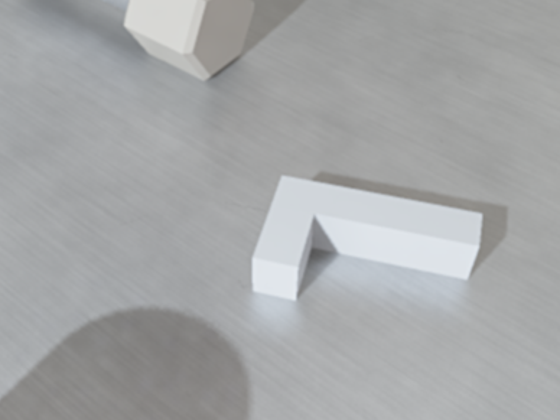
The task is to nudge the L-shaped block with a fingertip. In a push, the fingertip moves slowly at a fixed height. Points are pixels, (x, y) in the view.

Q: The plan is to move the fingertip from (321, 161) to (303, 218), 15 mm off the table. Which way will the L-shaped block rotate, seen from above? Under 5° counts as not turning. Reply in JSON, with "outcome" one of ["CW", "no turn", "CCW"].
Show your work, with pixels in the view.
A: In the view, it goes mostly down.
The center of mass is at (350, 233). Projected to the push's height, it's at (352, 224).
The push's line passes left of the center of mass.
Pushing down, left of the center of mass, turns it counterclockwise.
Answer: {"outcome": "CCW"}
